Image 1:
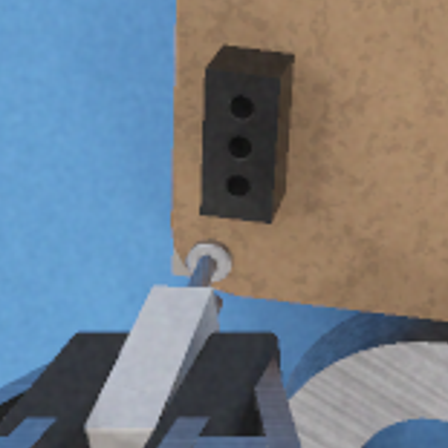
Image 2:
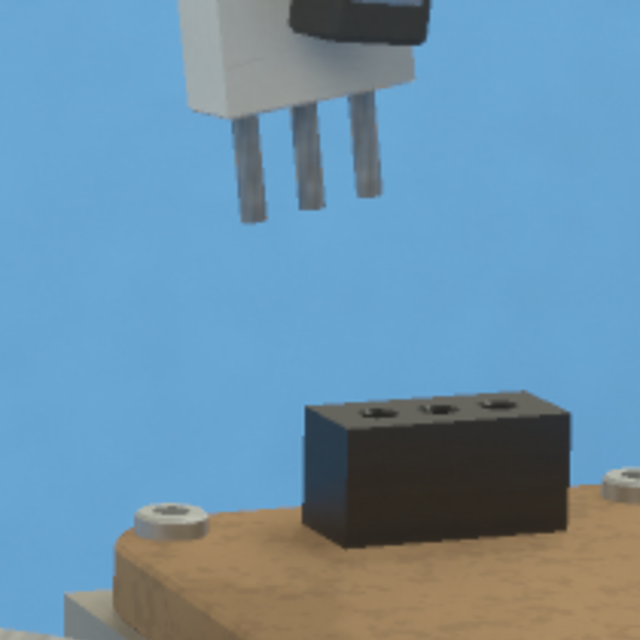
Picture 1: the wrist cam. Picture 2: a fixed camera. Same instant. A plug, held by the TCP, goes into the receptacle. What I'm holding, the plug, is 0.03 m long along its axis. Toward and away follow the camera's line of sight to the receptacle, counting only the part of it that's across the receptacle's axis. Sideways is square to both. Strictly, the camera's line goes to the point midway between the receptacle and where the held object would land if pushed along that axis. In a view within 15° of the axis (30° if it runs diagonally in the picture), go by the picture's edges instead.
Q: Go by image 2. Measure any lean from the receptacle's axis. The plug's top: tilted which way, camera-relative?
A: Toward the camera.

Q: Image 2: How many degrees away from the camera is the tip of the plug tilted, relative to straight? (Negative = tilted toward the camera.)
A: 3°

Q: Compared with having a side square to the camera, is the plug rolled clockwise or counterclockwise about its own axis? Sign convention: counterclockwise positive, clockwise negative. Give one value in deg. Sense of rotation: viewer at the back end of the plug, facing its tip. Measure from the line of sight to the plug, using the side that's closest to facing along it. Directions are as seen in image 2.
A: 29

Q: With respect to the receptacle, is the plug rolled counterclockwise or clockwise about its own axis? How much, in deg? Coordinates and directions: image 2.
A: Counterclockwise, 8°

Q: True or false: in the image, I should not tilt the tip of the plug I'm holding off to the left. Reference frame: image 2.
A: False

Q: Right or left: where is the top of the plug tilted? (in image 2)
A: left

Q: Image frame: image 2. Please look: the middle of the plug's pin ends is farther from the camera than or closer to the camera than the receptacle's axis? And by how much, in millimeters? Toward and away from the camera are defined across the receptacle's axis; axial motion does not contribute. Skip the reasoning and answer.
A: Closer, 5.7 mm

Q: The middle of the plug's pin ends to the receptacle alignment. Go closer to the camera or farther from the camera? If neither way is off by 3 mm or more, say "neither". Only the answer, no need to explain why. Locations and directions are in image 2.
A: Farther
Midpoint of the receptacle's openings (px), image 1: (239, 148)
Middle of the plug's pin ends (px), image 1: (214, 301)
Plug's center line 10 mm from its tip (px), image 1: (191, 357)
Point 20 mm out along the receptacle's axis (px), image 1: (198, 219)
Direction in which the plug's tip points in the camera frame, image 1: [0.02, -0.52, 0.86]
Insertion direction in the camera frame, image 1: [0.00, -0.41, 0.91]
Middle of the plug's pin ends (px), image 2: (312, 207)
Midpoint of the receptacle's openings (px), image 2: (438, 409)
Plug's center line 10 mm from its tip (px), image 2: (300, 77)
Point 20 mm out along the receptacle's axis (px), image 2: (446, 153)
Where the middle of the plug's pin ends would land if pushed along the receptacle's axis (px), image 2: (307, 422)
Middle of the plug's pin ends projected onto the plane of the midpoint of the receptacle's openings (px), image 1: (245, 236)

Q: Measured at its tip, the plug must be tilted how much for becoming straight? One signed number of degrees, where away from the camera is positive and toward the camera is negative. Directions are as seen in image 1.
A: +6°
